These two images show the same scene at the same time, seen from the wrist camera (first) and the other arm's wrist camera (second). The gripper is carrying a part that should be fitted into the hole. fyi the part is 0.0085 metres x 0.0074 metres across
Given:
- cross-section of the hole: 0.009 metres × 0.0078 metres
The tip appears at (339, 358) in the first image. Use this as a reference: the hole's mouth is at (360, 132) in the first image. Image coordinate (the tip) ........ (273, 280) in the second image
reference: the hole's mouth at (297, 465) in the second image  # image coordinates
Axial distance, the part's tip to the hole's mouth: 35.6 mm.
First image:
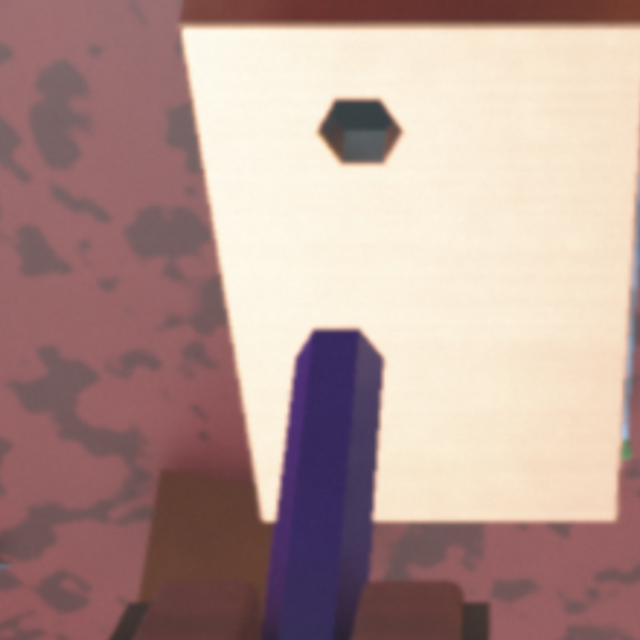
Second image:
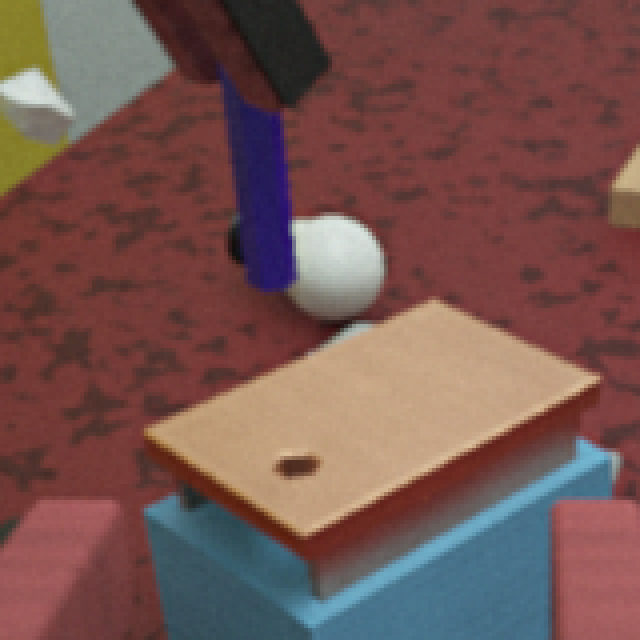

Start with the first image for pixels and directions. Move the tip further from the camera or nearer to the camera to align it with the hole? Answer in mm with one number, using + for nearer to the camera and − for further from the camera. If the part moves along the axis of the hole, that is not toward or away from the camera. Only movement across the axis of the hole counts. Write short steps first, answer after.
The first image: tip at (339, 358), hole at (360, 132)
The second image: tip at (273, 280), hole at (297, 465)
Let g be the gap along the axis, d the offset away from the first image's camera, and s the offset to the right in the first image
s ≈ 0.0 mm
In the first image it looks 20.1 mm out along the axis: 0.57 g + 0.82 d = 20.1
In the second image it looks 30.0 mm out along the axis: 0.84 g + 0.23 d + 0.48 s = 30.0
Solving: g = 35.8 mm, d = -0.4 mm
Answer: -0.4

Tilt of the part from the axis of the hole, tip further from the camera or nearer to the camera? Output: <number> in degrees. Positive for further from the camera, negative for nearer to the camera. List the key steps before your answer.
If it were straight, the part would be seen about 42° from end-on
It's seen about 42° from end-on
Its back end leans 42 - 42 = 0°
Answer: 0

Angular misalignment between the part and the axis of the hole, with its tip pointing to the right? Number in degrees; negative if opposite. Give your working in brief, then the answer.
Tip at (339, 358)
30 mm back along its center line: (316, 603)
If it were straight, that would be at (317, 603)
The difference has a component of 0.7 px to the left
At about 12.23 px/mm, that's 0.7 / 12.23 = 0.1 mm
Its back end leans asin(0.1 / 30) = 0° that way
Answer: 0
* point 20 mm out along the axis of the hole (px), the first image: (348, 252)
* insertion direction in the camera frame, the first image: [0.00, -0.79, 0.61]
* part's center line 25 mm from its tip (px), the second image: (254, 129)
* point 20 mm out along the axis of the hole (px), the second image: (284, 364)
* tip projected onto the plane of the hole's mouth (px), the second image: (295, 465)
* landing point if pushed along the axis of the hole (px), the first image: (360, 130)
